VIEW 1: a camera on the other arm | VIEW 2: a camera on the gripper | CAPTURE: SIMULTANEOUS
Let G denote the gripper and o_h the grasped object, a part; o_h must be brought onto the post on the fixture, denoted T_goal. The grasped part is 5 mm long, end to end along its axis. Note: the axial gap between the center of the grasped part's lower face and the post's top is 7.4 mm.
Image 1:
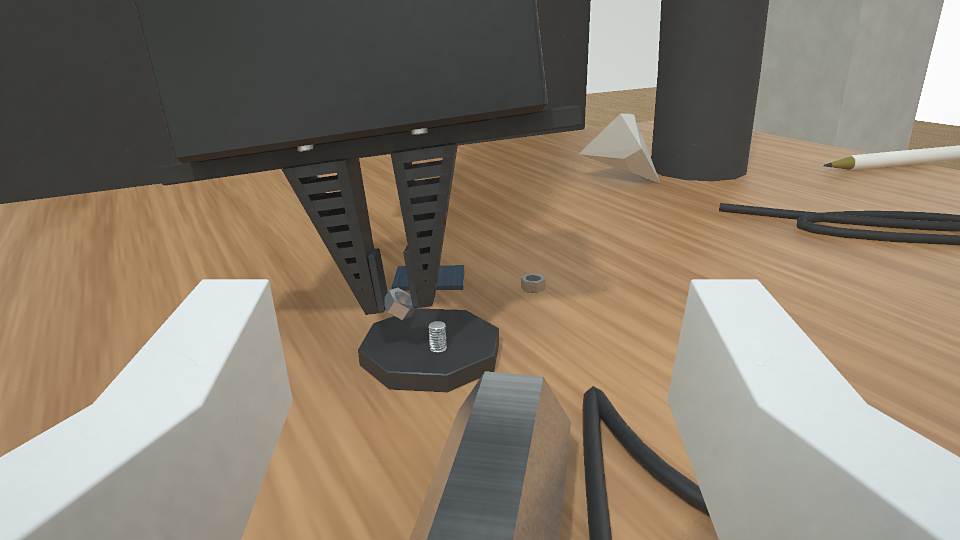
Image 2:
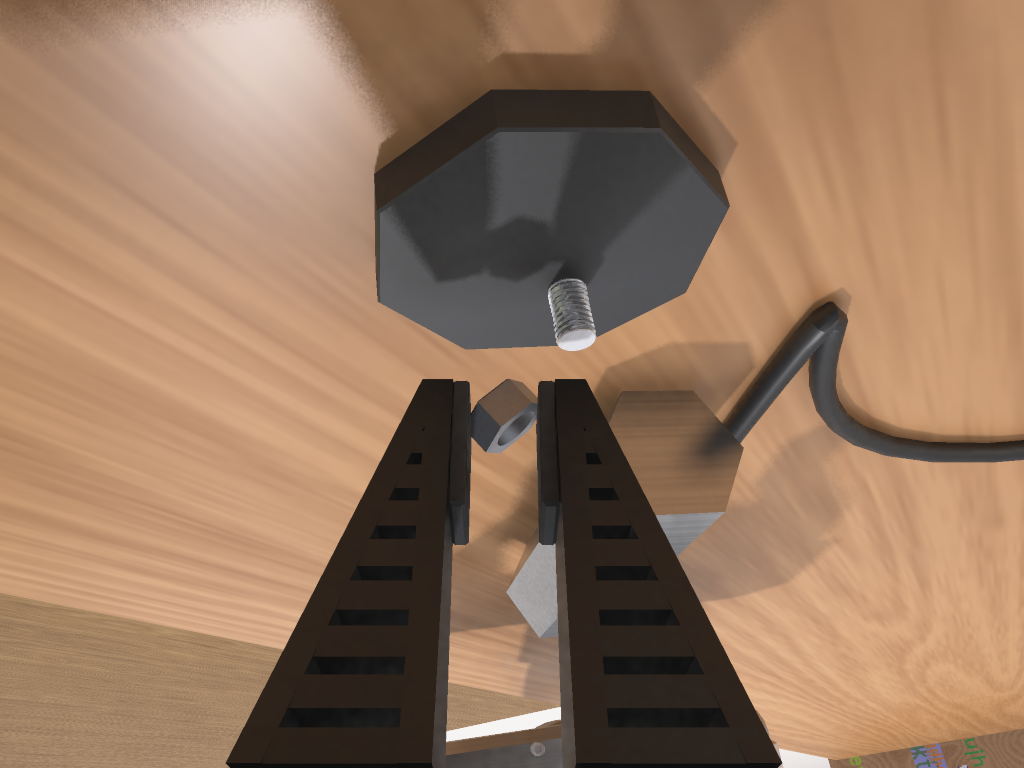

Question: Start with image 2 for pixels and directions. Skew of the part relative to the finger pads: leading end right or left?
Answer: Left

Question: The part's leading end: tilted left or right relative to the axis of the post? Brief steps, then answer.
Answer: Leading end at (492, 403)
10 mm back along its center line: (539, 453)
If it were straight, that would be at (500, 467)
The difference has a component of 39.7 px right
At about 7.25 px/mm, that's 39.7 / 7.25 = 5.5 mm
Its back end leans asin(5.5 / 10) = 33° that way, so its leading end points left
Answer: Left

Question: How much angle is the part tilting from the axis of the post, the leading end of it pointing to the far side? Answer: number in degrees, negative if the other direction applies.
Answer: -8

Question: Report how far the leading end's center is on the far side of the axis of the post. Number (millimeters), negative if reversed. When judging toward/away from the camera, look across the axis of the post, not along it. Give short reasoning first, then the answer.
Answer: Image 2: leading end at (492, 403), post at (576, 340)
Image 1: leading end at (396, 309), post at (437, 324)
Let g be the gap along the axis, d the offset away from image 2's camera, and s the offset to the right in image 2
s ≈ -13.5 mm
In image 2 it looks 6.4 mm out along the axis: 0.85 g + 0.52 d + 0.03 s = 6.4
In image 1 it looks 5.8 mm out along the axis: 0.89 g - 0.46 d + 0.02 s = 5.8
Solving: g = 7.4 mm, d = 1.1 mm
Answer: 1.1
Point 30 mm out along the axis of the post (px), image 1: (433, 242)
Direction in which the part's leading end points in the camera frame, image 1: [-0.54, 0.75, 0.37]
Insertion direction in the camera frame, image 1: [0.02, 0.92, 0.40]
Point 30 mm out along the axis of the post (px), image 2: (615, 537)
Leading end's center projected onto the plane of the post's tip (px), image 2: (486, 359)
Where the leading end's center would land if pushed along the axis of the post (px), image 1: (397, 329)
